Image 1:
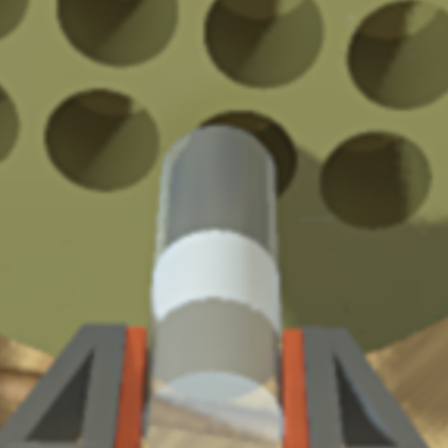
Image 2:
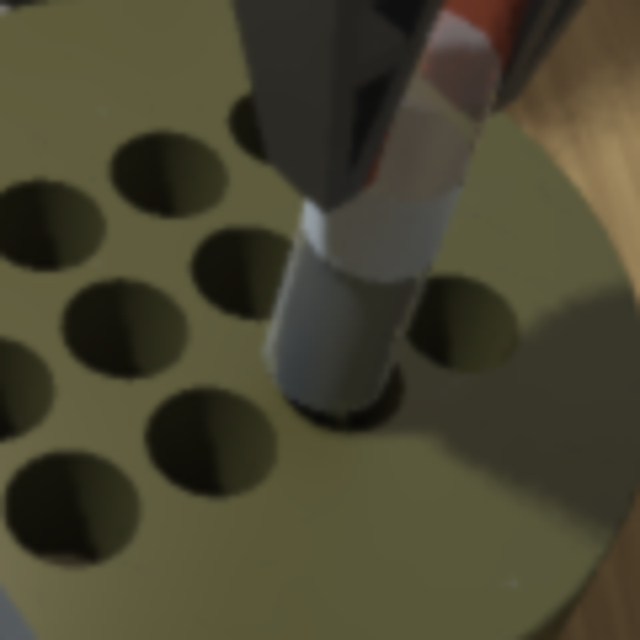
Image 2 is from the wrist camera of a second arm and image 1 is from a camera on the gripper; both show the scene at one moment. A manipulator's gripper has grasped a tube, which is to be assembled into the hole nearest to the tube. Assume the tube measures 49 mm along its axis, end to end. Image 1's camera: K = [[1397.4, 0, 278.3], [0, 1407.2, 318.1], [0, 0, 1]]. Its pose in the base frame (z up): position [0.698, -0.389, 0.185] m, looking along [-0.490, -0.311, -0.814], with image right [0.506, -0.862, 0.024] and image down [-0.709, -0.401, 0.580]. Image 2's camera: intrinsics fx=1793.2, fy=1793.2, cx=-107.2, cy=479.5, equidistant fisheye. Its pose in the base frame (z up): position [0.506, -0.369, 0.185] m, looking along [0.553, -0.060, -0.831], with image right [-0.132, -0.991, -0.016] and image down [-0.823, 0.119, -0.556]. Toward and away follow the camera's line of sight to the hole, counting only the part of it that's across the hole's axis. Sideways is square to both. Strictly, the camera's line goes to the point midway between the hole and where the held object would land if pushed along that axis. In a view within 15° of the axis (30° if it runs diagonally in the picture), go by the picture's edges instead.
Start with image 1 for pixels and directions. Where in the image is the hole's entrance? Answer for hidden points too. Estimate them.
[240, 161]
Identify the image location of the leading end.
[218, 170]
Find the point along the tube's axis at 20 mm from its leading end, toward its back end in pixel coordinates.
[216, 261]
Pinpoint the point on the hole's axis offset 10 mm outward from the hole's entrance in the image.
[240, 200]
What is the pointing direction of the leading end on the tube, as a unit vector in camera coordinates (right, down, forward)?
[-0.02, -0.61, 0.79]
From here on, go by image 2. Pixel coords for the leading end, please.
[325, 365]
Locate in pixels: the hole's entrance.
[341, 379]
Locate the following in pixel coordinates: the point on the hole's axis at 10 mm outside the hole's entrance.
[357, 325]
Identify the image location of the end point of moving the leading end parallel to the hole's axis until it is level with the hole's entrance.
[318, 386]
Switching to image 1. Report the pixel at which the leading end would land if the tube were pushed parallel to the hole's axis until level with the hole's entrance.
[218, 155]
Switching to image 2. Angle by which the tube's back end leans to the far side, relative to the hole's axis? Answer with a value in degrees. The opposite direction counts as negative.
-1
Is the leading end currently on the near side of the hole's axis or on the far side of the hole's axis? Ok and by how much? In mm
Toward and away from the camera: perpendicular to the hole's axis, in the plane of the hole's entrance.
1.9 mm to the near side
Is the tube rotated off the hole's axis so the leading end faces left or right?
left
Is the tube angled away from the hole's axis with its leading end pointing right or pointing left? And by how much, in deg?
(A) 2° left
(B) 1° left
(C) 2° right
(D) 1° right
A
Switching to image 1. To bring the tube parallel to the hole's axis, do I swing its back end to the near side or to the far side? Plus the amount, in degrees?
2° to the near side
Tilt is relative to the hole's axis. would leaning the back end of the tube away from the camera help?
no
